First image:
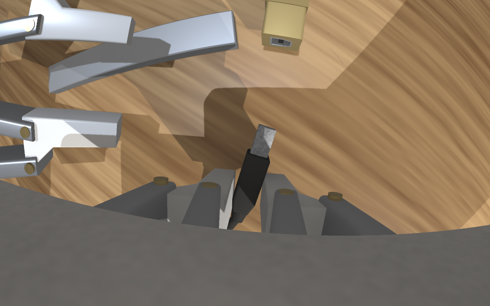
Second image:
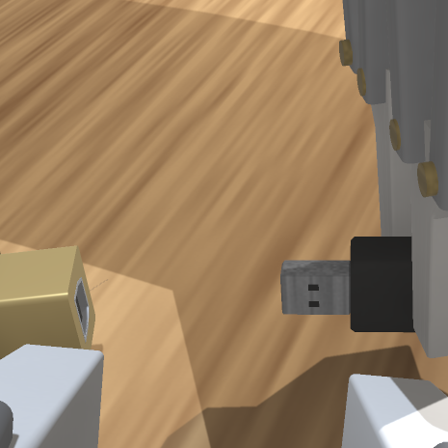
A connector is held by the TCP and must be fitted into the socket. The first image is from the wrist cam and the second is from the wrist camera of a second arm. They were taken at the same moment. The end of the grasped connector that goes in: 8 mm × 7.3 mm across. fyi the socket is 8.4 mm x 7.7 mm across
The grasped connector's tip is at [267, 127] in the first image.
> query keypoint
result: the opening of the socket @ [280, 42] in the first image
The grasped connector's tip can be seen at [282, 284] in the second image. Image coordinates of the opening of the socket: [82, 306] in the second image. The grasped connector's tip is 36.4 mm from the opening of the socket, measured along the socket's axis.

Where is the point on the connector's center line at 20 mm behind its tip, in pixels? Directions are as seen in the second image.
[396, 284]
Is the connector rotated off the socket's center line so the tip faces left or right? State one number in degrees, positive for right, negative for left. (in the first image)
8.3
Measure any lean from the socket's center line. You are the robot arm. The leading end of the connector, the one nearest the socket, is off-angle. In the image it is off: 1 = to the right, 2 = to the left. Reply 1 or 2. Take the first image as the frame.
1
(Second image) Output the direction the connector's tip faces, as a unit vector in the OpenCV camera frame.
[-0.99, 0.00, 0.17]
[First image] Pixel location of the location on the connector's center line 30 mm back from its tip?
[245, 192]
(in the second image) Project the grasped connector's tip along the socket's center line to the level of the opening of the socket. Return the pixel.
[82, 305]
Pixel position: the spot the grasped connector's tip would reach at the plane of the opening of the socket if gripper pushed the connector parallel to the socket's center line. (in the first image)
[281, 42]
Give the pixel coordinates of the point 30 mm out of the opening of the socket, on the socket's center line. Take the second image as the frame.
[246, 288]
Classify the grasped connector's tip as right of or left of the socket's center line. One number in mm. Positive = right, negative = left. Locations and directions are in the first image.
0
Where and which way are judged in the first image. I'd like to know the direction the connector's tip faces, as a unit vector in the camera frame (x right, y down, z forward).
[0.30, -0.94, -0.19]
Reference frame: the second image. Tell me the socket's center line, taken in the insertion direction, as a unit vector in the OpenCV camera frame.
[-0.99, 0.11, 0.07]
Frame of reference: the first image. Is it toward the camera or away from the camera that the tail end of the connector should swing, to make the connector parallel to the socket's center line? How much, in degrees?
Toward, 1.7 deg
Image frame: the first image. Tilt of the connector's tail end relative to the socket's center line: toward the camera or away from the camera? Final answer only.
Away
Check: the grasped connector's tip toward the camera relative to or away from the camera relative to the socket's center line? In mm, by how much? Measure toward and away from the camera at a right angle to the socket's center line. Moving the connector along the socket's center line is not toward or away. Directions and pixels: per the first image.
0 mm
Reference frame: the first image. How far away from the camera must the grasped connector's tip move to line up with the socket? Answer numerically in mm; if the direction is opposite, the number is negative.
0
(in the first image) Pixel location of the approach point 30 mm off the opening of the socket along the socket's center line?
[269, 111]
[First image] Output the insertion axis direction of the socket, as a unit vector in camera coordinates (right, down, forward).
[0.16, -0.98, -0.15]
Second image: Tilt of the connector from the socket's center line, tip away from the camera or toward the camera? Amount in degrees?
Away, 5.8 deg
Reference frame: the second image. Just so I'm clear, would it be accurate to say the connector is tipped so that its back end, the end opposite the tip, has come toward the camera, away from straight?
Yes
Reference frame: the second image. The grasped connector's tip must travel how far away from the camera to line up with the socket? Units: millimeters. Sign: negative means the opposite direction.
0
